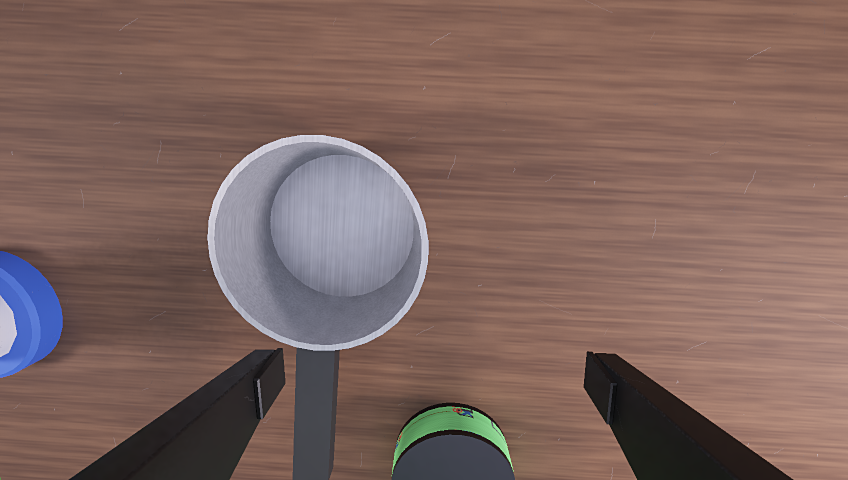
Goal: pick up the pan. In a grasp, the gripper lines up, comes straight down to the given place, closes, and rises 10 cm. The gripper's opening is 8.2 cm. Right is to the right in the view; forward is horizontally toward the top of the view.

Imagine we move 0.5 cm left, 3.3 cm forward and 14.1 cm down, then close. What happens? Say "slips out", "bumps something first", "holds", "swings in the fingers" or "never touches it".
swings in the fingers

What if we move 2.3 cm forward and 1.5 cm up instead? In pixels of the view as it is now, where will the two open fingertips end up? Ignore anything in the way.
(254, 305) and (616, 308)

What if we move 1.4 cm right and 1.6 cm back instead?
(338, 416) and (631, 420)

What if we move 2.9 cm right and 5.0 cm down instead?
(403, 301) and (614, 302)

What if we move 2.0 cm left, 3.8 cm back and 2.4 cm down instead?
(262, 427) and (494, 430)
